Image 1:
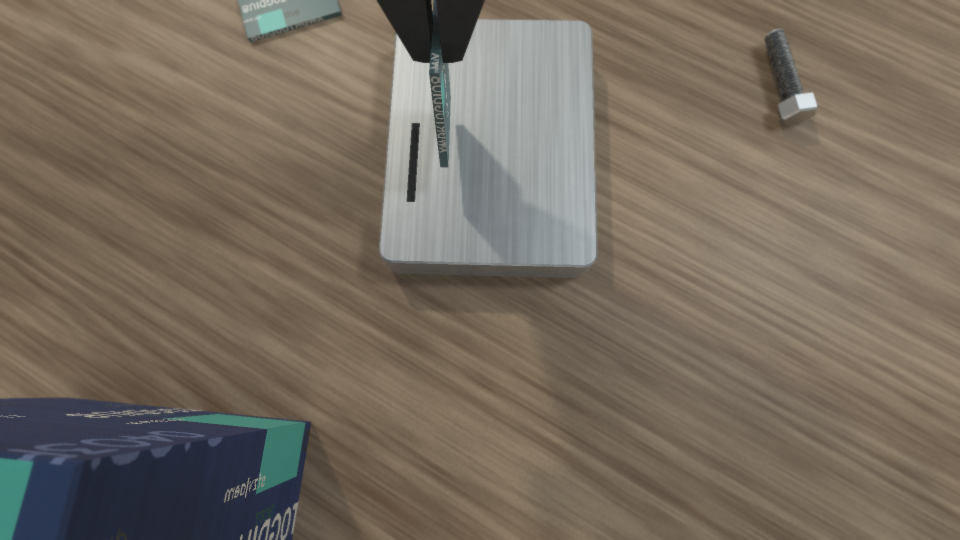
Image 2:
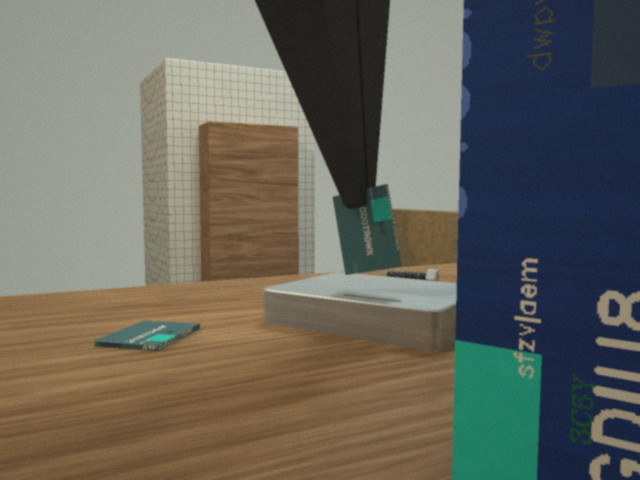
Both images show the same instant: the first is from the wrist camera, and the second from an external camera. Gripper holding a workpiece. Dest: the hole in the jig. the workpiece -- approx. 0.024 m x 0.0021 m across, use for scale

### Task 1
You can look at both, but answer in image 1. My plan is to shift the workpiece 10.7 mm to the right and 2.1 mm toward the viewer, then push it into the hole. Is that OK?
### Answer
Not yet. That move goes the wrong way. Swing the workpiece's top 4° to the left and 11° toward the viewer, pivoting on its lower end. Shift the workpiece 10.7 mm to the left and 2.1 mm toward the viewer. Then slide it straight in.
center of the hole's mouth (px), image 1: (413, 161)
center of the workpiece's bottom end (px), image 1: (445, 131)
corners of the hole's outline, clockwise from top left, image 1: (411, 122), (420, 122), (415, 202), (406, 201)
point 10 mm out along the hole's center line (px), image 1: (407, 145)
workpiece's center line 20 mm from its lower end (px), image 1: (440, 74)
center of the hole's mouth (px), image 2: (371, 298)
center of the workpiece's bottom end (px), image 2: (372, 271)
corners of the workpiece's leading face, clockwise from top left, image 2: (345, 275), (347, 274), (401, 266), (399, 267)
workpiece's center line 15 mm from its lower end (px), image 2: (366, 233)
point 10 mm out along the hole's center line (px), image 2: (372, 271)
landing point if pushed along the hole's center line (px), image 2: (372, 292)
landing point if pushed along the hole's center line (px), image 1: (448, 146)
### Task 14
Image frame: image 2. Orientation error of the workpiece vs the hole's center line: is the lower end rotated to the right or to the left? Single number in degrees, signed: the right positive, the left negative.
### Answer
+10
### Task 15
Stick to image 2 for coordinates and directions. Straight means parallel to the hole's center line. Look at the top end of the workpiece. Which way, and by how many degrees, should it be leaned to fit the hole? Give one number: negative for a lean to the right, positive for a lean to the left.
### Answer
-10°
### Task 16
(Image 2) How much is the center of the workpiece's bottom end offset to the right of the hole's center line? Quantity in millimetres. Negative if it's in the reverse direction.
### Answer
+0.3
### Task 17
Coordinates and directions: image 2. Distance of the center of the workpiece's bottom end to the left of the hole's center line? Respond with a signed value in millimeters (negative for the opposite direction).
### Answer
-0.3
